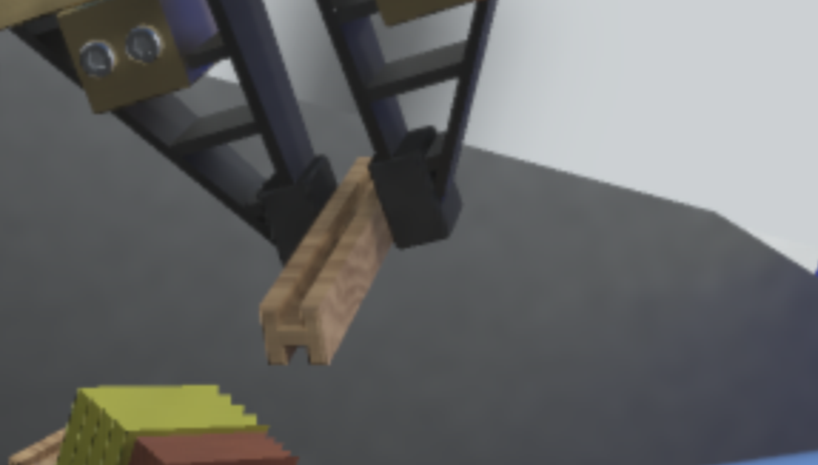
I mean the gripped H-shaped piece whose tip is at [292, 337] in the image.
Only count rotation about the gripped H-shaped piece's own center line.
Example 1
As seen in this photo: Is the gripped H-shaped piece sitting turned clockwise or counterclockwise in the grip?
Clockwise
